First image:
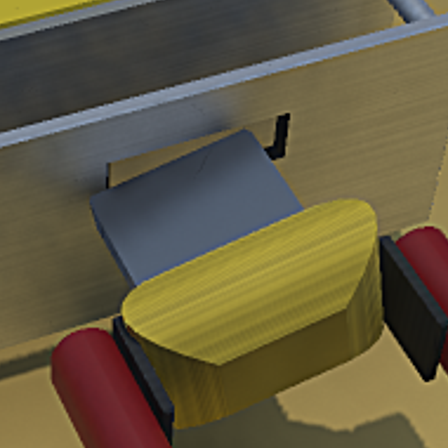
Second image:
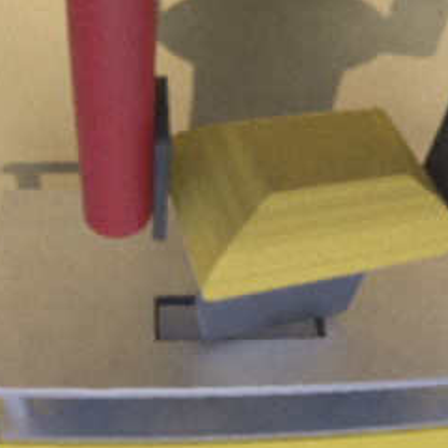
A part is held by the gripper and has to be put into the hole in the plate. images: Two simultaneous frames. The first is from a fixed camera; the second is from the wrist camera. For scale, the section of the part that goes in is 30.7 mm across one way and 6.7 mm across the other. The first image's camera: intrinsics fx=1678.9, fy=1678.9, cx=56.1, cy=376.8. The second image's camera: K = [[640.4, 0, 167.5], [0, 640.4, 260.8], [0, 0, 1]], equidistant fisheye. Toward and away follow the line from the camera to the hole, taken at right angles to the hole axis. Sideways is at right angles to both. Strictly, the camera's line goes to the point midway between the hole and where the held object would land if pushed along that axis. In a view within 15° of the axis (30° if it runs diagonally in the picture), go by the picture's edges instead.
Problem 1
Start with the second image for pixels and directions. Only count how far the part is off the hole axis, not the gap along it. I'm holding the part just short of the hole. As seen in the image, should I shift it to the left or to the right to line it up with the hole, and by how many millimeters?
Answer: To the left, 6.0 mm
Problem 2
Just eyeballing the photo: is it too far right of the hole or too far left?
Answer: It's too far right.
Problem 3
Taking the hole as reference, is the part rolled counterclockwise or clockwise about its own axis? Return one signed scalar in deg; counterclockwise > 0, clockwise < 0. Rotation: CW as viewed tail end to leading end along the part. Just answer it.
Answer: 12
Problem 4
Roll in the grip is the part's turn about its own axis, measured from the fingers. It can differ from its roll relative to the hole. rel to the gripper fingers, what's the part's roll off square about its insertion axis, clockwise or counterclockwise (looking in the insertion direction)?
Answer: counterclockwise
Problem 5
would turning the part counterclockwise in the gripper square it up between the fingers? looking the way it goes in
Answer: no
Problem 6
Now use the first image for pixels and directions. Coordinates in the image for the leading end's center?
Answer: (170, 174)
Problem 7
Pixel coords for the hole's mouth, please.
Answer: (198, 160)
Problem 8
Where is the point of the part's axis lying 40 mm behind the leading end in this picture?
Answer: (270, 337)
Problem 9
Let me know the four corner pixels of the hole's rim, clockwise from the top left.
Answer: (112, 166), (284, 118), (279, 154), (111, 202)
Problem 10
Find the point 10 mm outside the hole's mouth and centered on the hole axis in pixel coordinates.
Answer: (222, 197)
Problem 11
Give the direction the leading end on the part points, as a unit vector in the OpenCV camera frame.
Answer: [-0.36, -0.72, 0.59]
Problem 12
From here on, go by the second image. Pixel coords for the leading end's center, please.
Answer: (271, 313)
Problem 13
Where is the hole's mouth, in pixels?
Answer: (240, 316)
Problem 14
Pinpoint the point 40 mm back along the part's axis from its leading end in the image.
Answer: (314, 174)
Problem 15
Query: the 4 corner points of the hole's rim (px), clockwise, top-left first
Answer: (158, 299), (314, 297), (321, 333), (159, 336)
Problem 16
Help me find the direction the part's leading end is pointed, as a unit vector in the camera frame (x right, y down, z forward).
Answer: [-0.04, 0.59, 0.81]
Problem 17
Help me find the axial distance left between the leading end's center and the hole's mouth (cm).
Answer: 0.19 cm
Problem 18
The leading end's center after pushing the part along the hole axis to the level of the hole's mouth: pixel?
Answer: (270, 318)
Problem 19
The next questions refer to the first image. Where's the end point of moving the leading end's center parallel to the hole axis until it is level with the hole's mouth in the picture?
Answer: (165, 167)
